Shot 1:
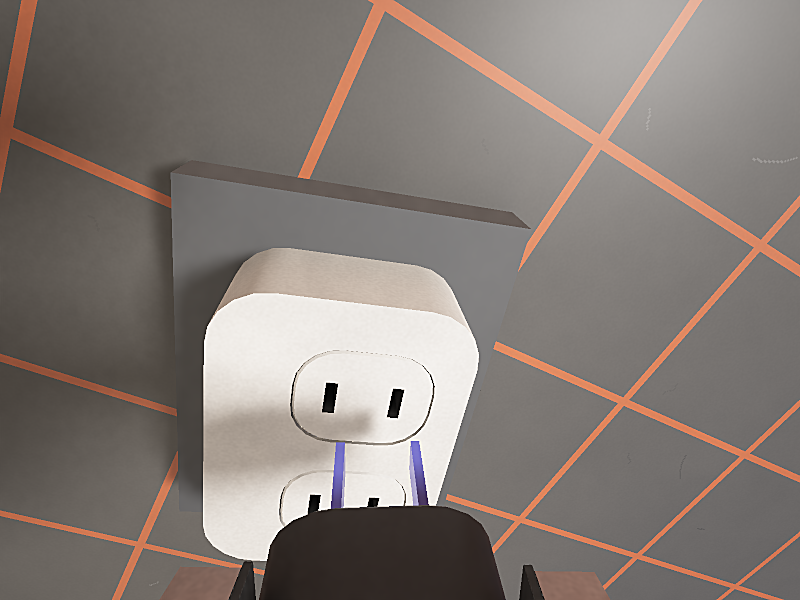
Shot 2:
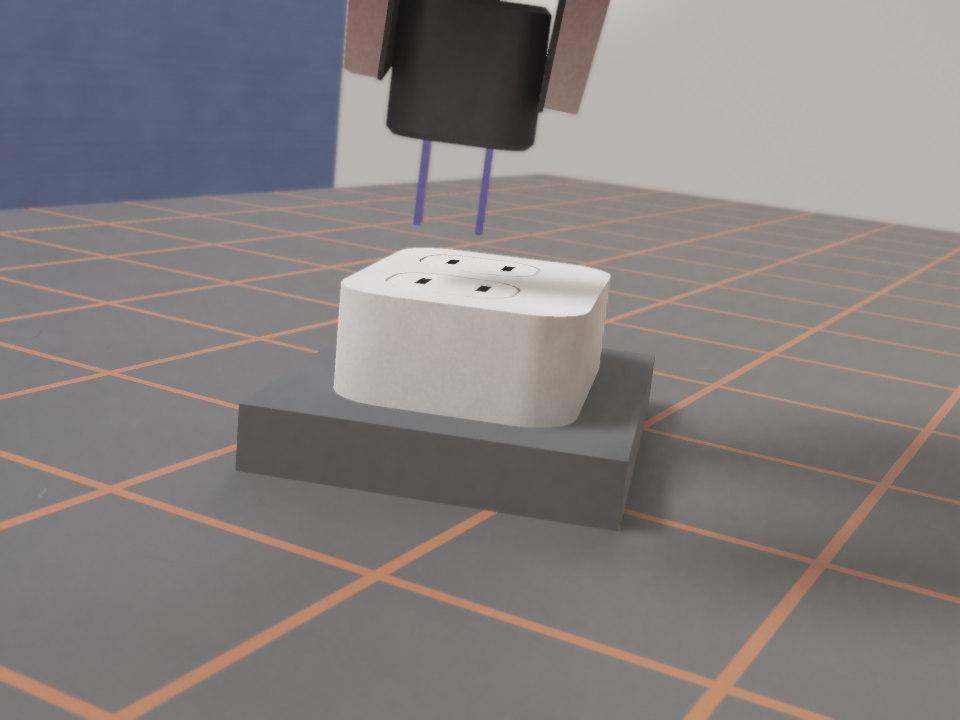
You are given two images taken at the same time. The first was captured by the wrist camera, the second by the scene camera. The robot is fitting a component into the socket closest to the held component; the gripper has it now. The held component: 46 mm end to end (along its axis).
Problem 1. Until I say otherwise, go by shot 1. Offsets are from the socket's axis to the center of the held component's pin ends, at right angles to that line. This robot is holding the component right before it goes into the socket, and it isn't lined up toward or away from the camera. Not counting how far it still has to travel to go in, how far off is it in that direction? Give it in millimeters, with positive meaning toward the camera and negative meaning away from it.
-3.1 mm

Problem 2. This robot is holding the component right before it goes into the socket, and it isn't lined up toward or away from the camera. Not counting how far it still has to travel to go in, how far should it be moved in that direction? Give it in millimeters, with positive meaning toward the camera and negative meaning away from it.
+3.1 mm

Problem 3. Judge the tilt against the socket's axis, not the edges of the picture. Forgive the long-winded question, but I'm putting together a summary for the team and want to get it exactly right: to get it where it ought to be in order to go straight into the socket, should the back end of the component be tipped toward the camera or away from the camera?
Away

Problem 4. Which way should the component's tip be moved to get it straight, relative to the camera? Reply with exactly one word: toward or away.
toward

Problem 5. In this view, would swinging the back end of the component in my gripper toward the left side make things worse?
Yes

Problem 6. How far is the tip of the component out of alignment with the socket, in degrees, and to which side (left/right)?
2 degrees, right

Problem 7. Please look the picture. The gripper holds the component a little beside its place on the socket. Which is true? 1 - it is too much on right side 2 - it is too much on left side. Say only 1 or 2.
1

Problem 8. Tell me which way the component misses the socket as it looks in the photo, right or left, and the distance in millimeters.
Right, 2.1 millimeters

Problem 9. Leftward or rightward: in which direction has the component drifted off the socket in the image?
Rightward

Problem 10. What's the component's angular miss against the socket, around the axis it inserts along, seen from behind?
9 degrees counterclockwise

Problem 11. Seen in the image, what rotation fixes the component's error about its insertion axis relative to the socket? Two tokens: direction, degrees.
clockwise 9

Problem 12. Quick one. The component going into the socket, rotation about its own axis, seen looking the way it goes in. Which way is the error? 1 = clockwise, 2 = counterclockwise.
2
